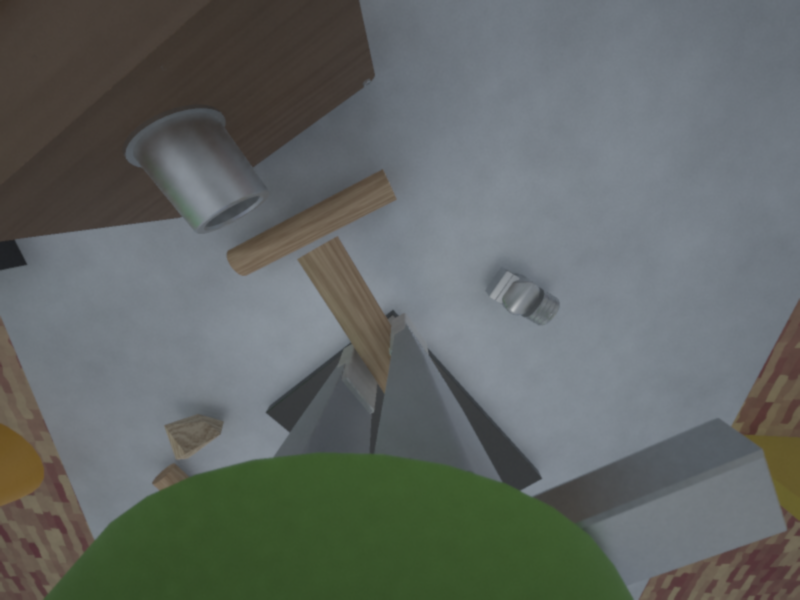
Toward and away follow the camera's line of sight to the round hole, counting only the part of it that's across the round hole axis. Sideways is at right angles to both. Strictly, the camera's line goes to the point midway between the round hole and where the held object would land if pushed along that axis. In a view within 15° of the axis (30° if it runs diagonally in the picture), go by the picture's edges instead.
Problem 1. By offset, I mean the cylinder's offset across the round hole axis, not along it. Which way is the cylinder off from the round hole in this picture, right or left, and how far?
Right, 17.2 mm
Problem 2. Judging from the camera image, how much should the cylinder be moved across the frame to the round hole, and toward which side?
17.2 mm toward the left
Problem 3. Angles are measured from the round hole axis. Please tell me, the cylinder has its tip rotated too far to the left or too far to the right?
Too far to the right.
